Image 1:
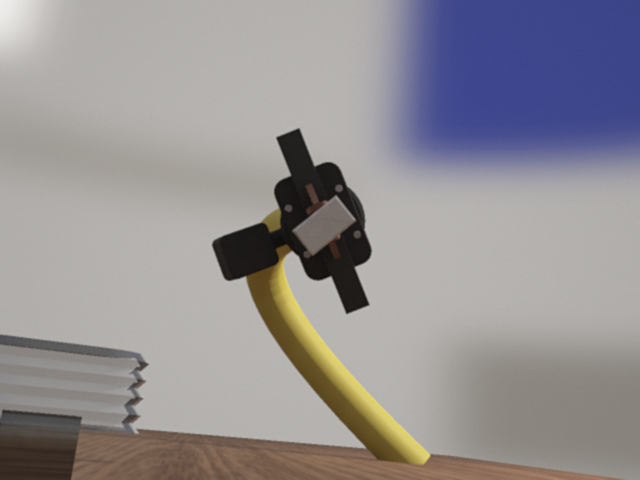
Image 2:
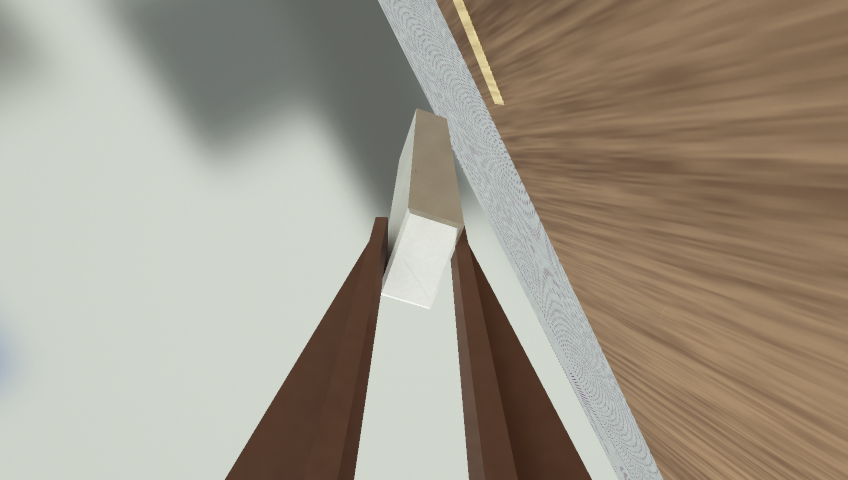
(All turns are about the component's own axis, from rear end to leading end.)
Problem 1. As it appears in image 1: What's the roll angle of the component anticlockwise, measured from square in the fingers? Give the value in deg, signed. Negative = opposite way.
17
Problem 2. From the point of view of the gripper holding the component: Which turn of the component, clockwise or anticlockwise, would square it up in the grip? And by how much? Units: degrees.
Anticlockwise, 17°
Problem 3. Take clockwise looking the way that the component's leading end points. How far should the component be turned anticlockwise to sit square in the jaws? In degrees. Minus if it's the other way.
17
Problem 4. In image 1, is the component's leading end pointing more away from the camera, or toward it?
Toward
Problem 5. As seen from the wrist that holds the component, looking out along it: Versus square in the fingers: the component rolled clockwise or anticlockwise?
Clockwise
